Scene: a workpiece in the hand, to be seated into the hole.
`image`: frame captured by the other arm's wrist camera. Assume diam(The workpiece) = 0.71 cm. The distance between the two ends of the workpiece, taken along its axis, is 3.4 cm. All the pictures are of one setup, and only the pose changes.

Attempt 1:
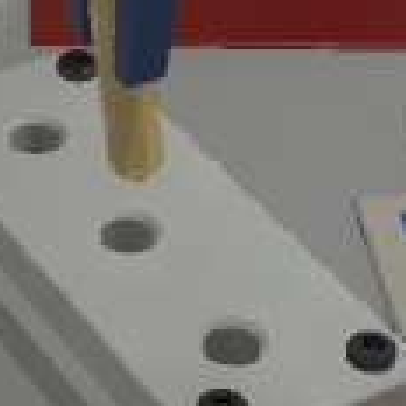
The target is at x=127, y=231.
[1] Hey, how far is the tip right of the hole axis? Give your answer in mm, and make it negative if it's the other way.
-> 1.0
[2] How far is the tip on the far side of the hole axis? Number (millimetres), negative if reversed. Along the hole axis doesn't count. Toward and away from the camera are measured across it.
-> -1.7

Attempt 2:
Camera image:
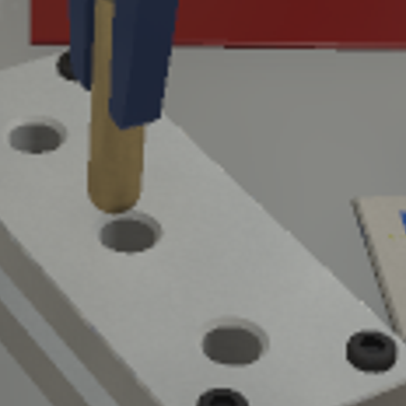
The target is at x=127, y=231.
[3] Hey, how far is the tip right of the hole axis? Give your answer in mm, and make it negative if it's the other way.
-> -2.0
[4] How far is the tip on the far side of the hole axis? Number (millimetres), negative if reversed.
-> 3.6

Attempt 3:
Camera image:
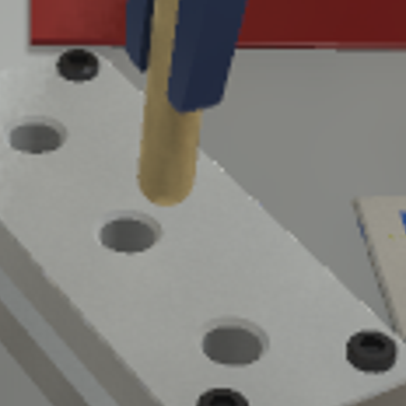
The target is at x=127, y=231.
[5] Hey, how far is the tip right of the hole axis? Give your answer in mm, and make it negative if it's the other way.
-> 4.3
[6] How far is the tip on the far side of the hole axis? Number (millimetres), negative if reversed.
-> -8.9

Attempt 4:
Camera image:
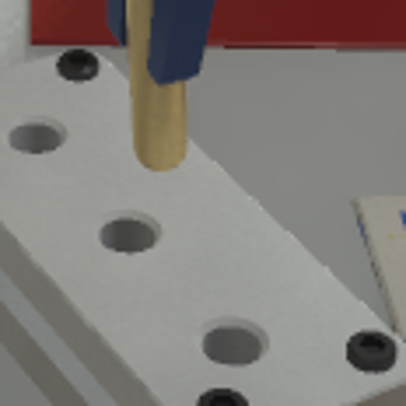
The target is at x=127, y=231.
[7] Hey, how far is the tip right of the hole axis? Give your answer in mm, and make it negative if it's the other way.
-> 3.9
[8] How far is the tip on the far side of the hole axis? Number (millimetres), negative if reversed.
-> 3.1
